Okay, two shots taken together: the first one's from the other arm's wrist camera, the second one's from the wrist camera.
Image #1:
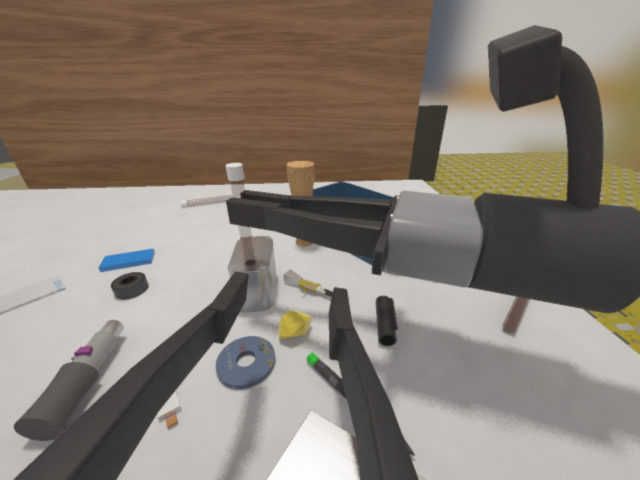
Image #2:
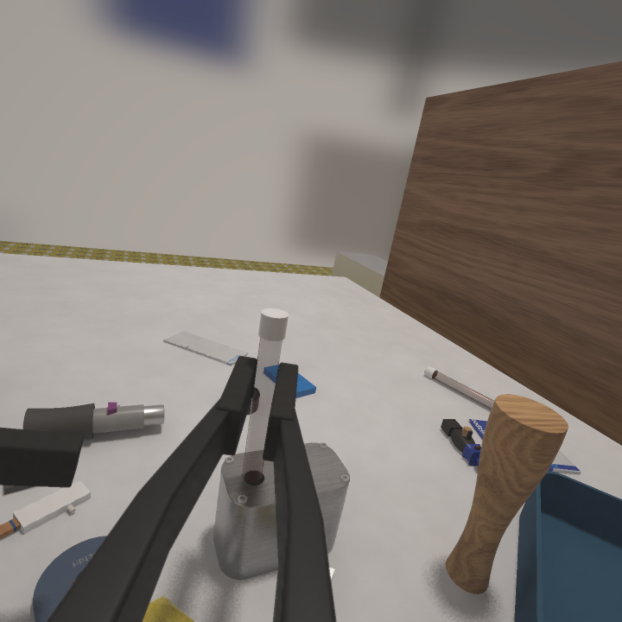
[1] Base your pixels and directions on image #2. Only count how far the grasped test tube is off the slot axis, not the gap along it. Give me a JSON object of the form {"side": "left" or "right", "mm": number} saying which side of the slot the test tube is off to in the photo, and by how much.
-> {"side": "left", "mm": 1}
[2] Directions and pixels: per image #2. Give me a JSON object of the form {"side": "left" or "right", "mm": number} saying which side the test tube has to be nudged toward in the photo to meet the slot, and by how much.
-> {"side": "right", "mm": 1}
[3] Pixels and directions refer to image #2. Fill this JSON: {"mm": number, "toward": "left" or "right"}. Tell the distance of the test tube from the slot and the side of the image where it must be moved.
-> {"mm": 1, "toward": "right"}
